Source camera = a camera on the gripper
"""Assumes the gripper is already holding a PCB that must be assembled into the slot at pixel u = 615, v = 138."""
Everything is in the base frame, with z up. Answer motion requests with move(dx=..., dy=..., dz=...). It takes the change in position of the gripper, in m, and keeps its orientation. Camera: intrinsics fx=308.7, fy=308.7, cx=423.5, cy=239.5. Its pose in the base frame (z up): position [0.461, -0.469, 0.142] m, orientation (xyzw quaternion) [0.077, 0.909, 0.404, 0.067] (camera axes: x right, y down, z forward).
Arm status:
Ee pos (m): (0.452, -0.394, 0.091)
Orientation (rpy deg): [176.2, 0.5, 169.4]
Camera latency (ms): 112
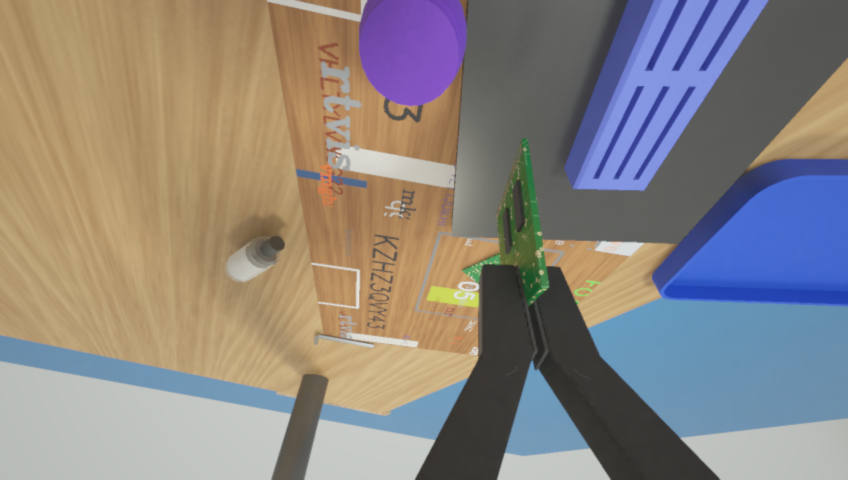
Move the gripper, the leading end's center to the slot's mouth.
move(dx=-0.043, dy=0.008, dz=-0.029)

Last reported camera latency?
112 ms
